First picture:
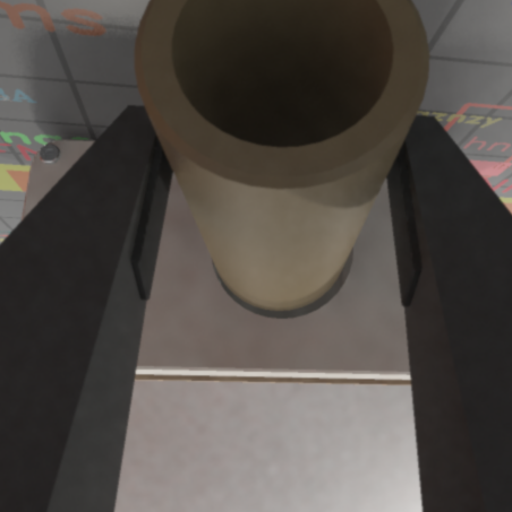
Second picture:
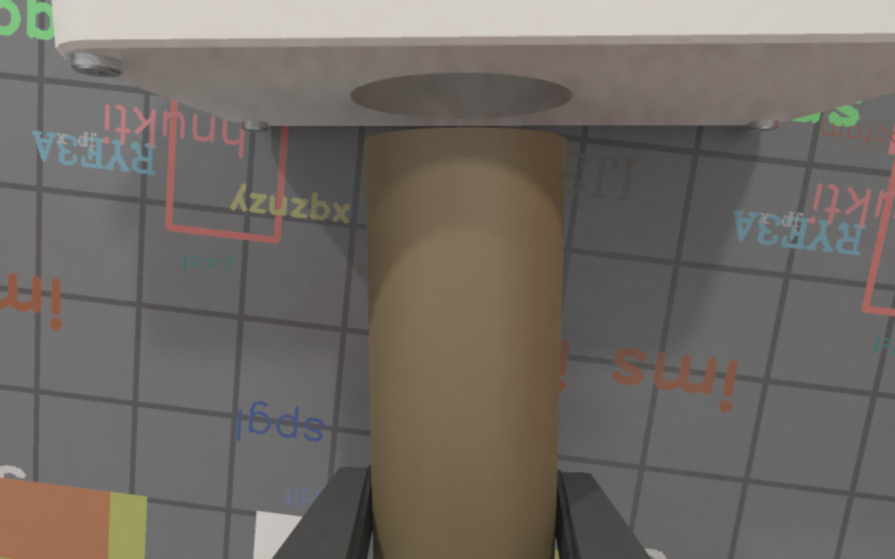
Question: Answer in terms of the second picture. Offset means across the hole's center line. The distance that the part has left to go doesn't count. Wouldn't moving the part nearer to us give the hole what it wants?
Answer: No
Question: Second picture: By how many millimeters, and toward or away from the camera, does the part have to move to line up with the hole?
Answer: 0.8 mm away from the camera.
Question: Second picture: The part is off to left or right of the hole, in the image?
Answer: Right
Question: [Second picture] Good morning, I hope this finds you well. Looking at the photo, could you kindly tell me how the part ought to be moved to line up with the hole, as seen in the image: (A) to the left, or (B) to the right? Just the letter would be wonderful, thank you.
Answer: A
